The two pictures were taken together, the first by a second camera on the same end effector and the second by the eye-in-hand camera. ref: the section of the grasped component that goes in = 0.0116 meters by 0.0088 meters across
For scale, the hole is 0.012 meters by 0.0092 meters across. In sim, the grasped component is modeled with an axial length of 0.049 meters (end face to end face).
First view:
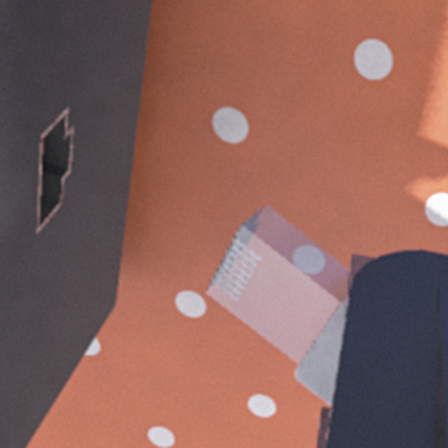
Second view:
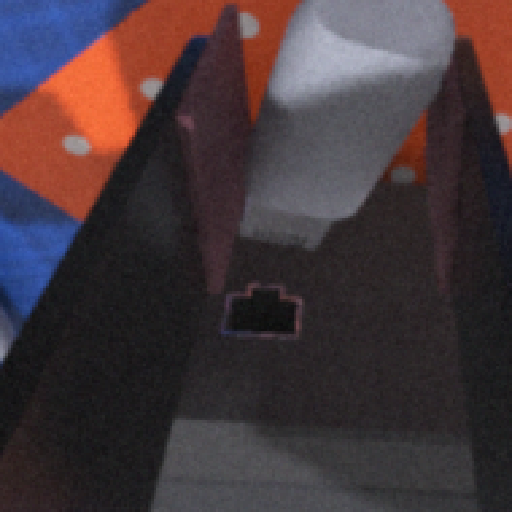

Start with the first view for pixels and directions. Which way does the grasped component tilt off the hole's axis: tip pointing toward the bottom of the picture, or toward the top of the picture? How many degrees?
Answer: Up, 19 degrees

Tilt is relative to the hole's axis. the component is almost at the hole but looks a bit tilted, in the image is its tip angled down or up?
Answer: its tip is angled up.
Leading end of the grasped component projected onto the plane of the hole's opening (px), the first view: [55, 184]

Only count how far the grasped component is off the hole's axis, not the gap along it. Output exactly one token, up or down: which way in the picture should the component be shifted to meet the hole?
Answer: up

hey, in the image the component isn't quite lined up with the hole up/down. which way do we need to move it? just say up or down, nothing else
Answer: up
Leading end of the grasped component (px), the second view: [280, 223]

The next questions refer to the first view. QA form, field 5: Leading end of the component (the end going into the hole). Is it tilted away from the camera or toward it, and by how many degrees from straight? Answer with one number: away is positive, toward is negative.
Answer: 5°

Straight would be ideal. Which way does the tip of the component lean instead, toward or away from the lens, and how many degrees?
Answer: Away from the lens, 5°
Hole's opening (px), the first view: [51, 171]
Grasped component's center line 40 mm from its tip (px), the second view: [357, 69]
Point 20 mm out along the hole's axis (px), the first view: [215, 230]
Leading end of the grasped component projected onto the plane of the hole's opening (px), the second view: [277, 309]
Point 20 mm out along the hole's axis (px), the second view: [262, 240]
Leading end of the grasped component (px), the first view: [234, 248]

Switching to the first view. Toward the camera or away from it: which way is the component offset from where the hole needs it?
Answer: Away

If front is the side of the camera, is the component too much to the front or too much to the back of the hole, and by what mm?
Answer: Too much to the back, 2.5 mm.
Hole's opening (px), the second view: [262, 315]

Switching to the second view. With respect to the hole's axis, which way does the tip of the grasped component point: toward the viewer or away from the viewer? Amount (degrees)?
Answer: Away, 16 degrees

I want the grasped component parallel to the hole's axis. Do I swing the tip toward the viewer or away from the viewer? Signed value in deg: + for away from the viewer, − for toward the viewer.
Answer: -16
